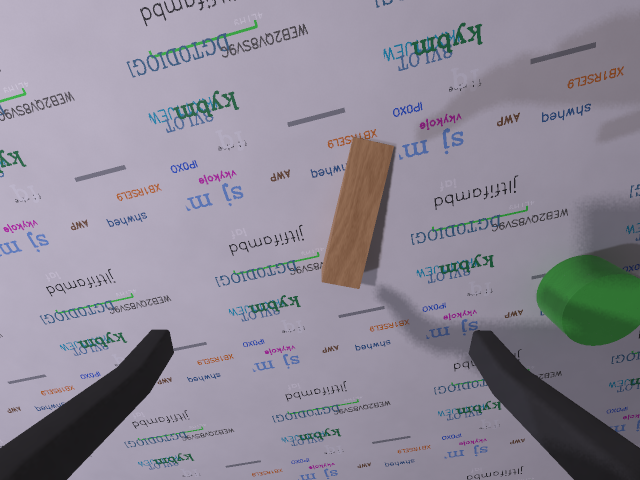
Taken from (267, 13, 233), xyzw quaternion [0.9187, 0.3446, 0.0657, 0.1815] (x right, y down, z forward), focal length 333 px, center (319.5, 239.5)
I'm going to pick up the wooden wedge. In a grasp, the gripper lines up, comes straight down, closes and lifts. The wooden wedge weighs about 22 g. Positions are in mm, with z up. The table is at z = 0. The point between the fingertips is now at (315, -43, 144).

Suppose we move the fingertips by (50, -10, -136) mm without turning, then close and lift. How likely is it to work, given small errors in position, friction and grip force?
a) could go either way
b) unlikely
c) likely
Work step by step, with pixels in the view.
Open fingertips: (296, 266) and (427, 266)
Their height above the table: 8 mm
Way in: clear.
The fingers overlap it by 14 mm from their tips.
Width at the pads: 27 mm
Once gripped, the pads press on it head-on.
Weight: about 22 g
Center of mass: (351, 231), 29 mm horizontally from the middle of where it's gripped
The pads can hold that.
Answer: c

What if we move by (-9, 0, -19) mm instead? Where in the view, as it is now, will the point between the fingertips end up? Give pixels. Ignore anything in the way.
(302, 296)

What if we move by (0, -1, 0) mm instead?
(318, 345)

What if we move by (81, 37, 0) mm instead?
(558, 401)

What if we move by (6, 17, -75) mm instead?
(351, 235)

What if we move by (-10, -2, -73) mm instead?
(305, 242)

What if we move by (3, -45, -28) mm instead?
(261, 366)

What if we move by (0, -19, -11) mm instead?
(287, 354)

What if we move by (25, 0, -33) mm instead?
(364, 323)
